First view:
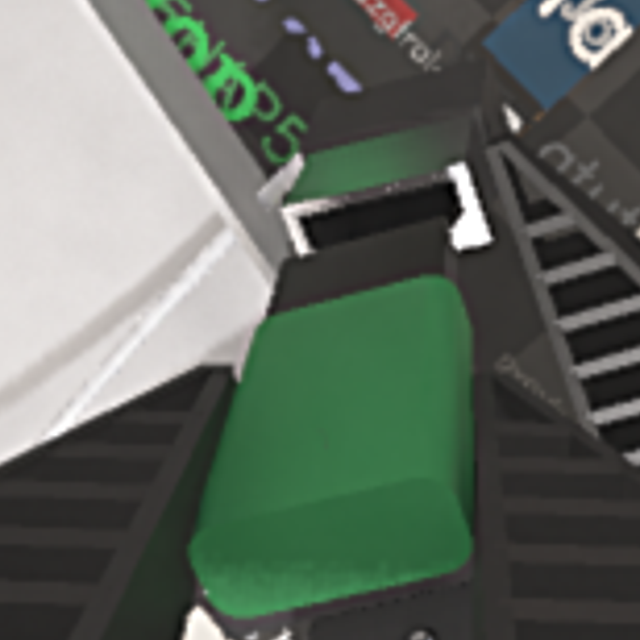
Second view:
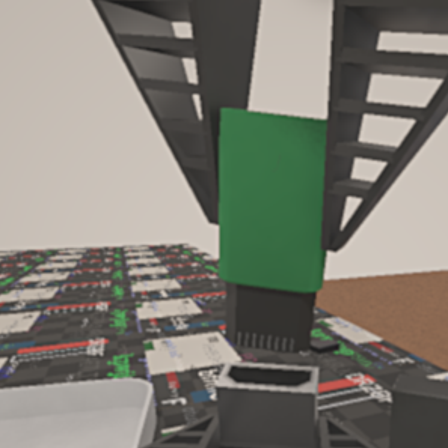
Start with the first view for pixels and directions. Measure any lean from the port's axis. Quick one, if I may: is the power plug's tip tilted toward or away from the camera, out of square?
Away

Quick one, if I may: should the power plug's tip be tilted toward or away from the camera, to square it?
Toward

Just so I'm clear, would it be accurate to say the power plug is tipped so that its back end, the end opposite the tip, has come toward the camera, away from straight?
Yes

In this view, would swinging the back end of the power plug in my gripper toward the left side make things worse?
No

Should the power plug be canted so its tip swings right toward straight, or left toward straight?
Right
